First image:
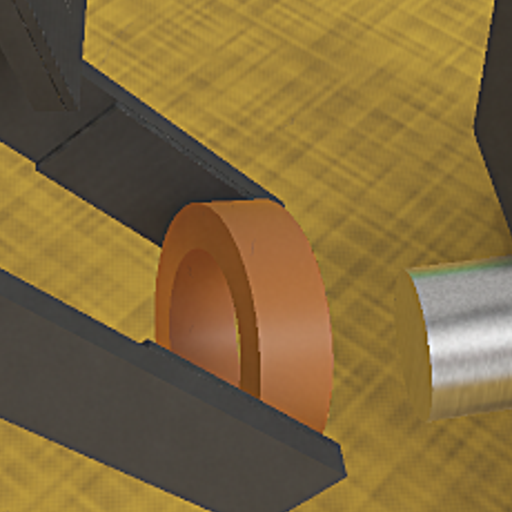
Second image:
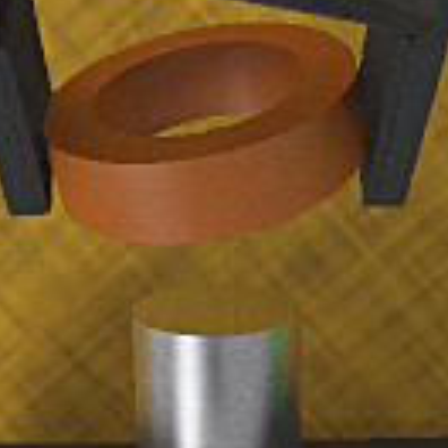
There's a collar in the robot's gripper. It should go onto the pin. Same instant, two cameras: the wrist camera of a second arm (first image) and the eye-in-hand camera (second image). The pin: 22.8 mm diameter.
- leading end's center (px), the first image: (271, 335)
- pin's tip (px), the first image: (412, 345)
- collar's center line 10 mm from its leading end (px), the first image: (205, 342)
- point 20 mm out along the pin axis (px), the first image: (279, 364)
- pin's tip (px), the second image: (217, 308)
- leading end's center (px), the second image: (213, 162)
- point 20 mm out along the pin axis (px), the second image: (213, 160)
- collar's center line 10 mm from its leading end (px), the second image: (197, 88)
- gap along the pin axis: 21.2 mm
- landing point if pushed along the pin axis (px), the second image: (216, 326)
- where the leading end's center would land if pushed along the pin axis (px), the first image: (416, 315)
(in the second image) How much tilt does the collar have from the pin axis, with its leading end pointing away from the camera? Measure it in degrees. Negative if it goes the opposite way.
15.8
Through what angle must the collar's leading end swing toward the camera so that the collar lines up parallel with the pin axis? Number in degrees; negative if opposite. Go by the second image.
15.8
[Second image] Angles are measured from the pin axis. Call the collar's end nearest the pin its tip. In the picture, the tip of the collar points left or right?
right
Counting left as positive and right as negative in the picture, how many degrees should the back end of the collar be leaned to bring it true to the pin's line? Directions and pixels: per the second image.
-9.6°
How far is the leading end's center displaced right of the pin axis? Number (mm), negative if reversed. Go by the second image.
-0.1
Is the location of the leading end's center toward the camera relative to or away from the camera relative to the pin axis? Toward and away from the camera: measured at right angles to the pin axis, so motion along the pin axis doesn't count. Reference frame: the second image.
toward
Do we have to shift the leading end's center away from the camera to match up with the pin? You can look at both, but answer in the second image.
yes
